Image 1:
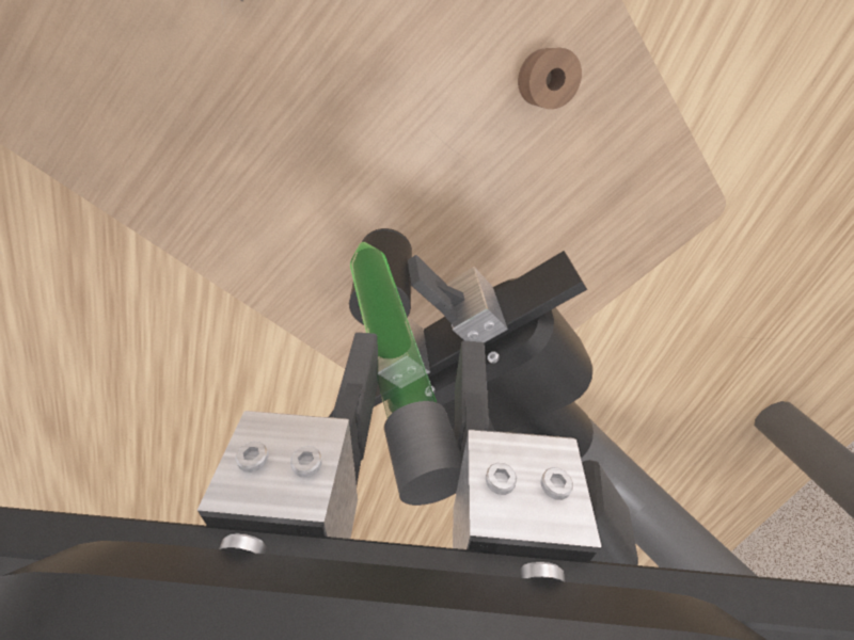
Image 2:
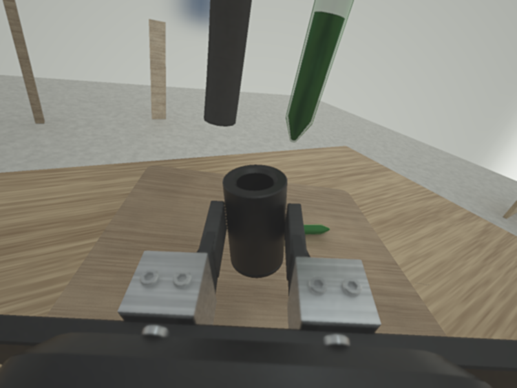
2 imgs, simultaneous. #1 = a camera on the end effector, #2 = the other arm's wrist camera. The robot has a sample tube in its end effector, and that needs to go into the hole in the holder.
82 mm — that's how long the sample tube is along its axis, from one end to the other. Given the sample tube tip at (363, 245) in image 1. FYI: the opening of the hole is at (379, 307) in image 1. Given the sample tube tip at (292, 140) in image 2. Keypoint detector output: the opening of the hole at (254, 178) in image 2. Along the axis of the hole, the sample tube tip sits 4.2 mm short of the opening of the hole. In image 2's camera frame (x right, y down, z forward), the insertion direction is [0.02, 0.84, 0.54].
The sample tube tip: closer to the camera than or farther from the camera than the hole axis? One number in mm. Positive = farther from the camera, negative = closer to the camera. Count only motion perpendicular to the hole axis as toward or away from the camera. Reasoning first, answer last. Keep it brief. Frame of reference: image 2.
Image 2: tip at (292, 140), hole at (254, 178)
Image 1: tip at (363, 245), hole at (379, 307)
Let g be the gap along the axis, d the offset away from image 2's camera, and s the offset to the right in image 2
s ≈ 14.3 mm
In image 2 it looks 15.7 mm out along the axis: 0.86 g + 0.5 d - 0.05 s = 15.7
In image 1 it looks -19.0 mm out along the axis: 0.64 g - 0.55 d - 0.54 s = -19.0
Solving: g = 4.3 mm, d = 25.5 mm
Answer: 25.5
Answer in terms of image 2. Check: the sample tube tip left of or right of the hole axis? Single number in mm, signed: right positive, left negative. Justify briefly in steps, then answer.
Tip at (292, 140), hole at (254, 178)
Gap along the axis ≈ 4.2 mm
Pushed straight in, it lands at (292, 149)
Its miss has a component of 36.4 px right
Scale that way ≈ 2.54 px/mm
Offset = 36.4 / 2.54 = 14.3 mm
Answer: 14.3
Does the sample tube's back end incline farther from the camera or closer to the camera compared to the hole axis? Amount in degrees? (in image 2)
Closer, 11 degrees
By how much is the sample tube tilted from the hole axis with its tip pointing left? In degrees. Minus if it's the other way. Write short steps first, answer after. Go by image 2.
Tip at (292, 140)
30 mm back along its center line: (314, 67)
If it were straight, that would be at (297, 62)
The difference has a component of 15.5 px right
At about 2.87 px/mm, that's 15.5 / 2.87 = 5.4 mm
Its back end leans asin(5.4 / 30) = 10° that way, so its tip points left
Answer: 10
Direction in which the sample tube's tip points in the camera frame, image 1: [-0.26, -0.65, 0.71]
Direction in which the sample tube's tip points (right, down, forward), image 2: [-0.15, 0.71, 0.69]
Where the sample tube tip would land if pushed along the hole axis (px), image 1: (364, 239)
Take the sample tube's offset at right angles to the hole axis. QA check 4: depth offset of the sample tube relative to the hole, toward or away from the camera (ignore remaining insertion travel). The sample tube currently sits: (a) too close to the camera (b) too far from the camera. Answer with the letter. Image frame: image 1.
a
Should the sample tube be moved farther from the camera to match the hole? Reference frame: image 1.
Yes
